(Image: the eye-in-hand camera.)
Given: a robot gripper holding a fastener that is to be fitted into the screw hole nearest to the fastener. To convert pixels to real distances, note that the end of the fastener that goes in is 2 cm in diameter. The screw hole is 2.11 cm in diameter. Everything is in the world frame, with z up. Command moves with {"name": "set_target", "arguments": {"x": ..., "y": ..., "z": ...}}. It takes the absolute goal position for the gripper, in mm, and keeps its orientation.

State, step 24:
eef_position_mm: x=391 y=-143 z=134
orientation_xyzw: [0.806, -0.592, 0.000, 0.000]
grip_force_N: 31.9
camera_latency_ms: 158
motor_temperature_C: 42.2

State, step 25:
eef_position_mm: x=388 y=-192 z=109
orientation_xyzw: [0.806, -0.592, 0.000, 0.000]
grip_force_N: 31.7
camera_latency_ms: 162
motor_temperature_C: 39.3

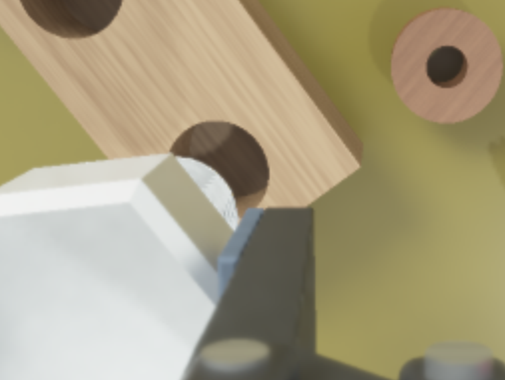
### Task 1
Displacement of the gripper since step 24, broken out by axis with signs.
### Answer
x=-3 y=-49 z=-25
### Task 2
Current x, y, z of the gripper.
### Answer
x=388 y=-192 z=109
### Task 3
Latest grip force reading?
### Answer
31.7 N
